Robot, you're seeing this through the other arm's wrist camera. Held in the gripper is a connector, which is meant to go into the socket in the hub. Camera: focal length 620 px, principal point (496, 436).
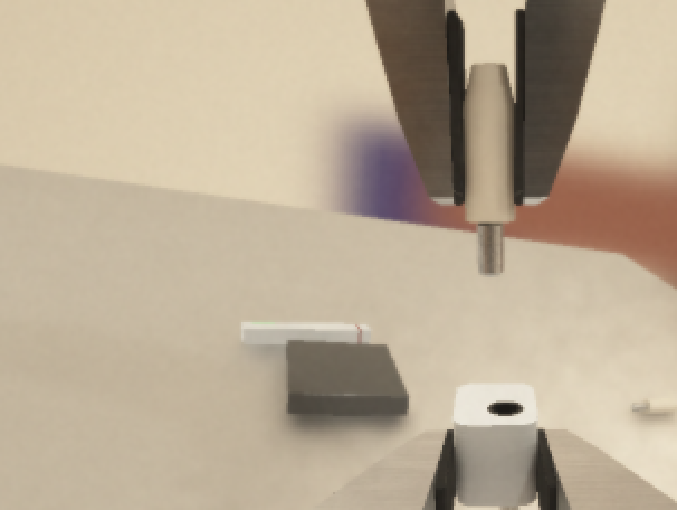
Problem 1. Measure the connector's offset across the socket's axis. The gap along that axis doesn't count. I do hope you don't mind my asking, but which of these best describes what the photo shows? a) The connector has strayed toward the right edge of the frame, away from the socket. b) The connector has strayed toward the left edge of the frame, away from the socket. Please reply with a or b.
b

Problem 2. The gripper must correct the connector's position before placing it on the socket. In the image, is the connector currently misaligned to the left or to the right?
To the left

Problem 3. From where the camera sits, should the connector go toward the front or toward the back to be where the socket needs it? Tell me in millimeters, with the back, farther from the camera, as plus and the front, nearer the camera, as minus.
-12.0 mm

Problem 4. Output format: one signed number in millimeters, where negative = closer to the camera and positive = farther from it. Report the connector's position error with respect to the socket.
12.0
